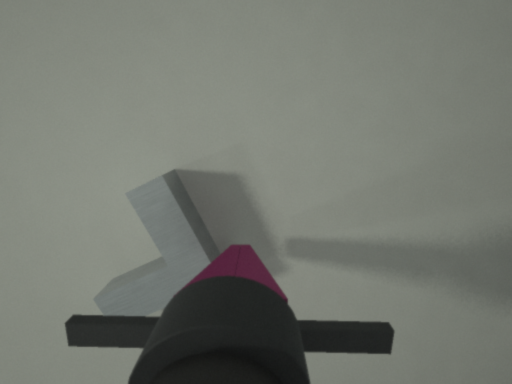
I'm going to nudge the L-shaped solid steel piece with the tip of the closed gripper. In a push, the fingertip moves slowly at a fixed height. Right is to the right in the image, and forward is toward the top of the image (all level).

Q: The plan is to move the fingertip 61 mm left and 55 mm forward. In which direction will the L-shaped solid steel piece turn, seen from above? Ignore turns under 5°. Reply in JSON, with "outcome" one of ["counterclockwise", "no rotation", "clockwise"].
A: {"outcome": "counterclockwise"}
